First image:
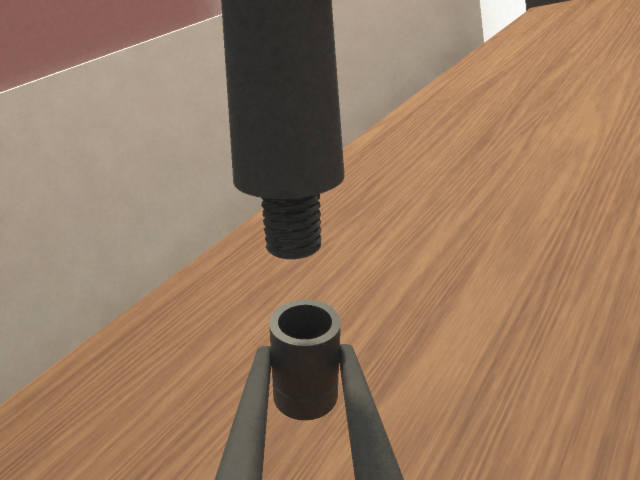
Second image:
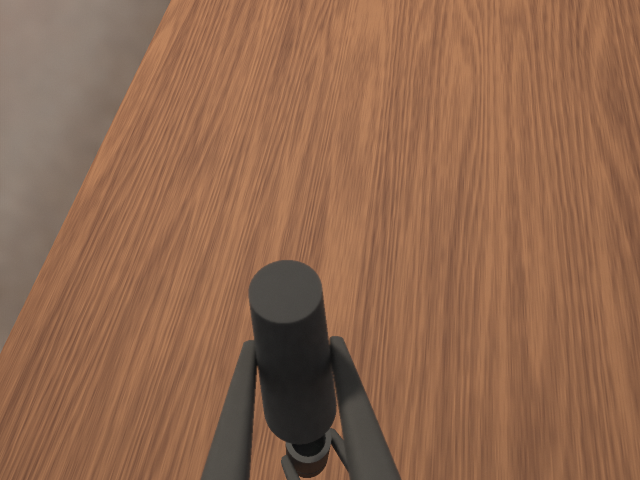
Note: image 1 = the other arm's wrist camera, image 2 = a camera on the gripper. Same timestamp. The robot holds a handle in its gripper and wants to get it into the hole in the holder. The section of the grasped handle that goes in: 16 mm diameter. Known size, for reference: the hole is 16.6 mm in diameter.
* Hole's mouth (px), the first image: (305, 321)
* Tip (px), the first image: (294, 246)
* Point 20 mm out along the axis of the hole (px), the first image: (304, 266)
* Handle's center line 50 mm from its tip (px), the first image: (280, 56)
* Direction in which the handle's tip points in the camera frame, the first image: [0.03, 0.88, 0.48]
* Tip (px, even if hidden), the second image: (302, 422)
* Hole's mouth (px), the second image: (308, 438)
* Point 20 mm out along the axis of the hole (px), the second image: (309, 425)
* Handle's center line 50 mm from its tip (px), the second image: (296, 377)
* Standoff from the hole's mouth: 26.1 mm
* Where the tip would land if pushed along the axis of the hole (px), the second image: (301, 439)
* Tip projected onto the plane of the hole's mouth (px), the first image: (295, 319)
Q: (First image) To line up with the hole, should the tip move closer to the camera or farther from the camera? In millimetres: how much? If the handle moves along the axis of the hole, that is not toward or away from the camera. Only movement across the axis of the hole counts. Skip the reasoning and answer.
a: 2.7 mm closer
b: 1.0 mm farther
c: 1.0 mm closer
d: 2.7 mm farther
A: c
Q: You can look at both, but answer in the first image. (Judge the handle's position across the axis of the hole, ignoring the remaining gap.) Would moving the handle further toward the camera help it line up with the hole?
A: Yes
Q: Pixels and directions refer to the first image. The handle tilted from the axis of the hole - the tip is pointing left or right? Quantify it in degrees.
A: Right, 3°
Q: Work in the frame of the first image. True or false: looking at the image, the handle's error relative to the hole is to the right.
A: False
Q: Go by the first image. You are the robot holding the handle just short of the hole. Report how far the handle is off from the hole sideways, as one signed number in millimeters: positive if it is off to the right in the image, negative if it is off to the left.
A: -2.9 mm
